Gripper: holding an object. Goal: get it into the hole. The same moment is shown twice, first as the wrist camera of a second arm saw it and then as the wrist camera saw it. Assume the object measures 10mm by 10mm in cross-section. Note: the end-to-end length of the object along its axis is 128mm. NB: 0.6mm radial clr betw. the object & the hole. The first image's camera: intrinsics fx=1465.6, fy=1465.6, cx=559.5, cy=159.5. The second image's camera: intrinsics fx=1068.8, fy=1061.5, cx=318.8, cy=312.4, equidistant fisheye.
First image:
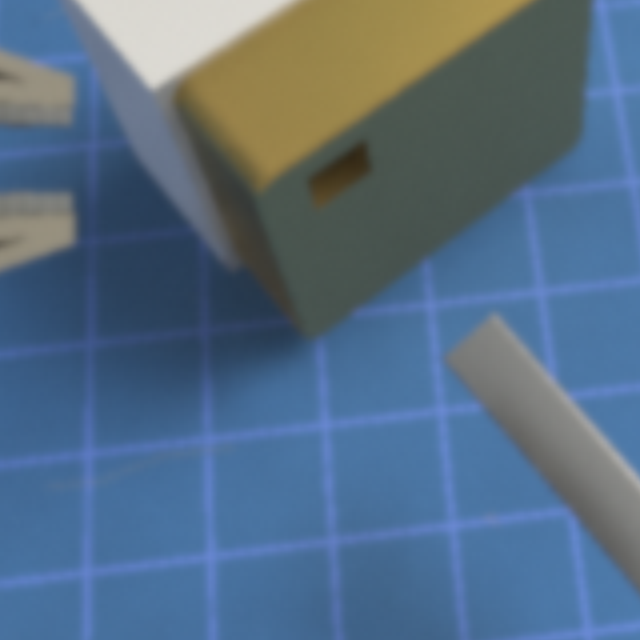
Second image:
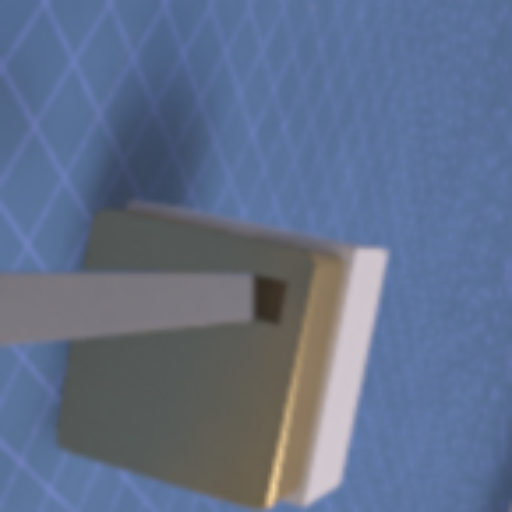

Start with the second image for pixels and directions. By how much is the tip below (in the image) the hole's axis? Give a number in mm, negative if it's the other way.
-0.9
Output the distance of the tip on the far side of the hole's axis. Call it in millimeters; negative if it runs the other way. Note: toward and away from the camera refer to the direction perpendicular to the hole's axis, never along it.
-7.4
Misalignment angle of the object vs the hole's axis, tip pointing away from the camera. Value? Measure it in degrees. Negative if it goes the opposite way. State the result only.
1
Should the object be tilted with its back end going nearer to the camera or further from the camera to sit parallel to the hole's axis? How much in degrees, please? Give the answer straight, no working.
1° further
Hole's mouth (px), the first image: (340, 174)
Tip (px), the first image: (475, 344)
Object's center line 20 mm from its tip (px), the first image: (564, 447)
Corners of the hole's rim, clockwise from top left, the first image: (306, 179), (365, 137), (372, 171), (315, 210)
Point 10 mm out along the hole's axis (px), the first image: (378, 218)
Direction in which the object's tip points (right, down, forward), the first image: [-0.64, -0.68, 0.36]
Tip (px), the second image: (231, 297)
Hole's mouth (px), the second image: (262, 299)
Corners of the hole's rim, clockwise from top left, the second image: (246, 272), (288, 281), (279, 325), (238, 316)
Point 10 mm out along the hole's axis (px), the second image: (247, 300)
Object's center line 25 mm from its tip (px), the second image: (182, 299)
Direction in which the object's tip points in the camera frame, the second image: [0.29, -0.03, 0.96]
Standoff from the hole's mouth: 37.9 mm
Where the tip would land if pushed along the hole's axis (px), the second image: (290, 293)
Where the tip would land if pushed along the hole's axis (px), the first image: (320, 165)
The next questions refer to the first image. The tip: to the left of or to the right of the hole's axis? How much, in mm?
1.4 mm left
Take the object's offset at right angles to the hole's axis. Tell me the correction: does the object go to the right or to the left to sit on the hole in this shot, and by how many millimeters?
To the right, 1.4 millimeters
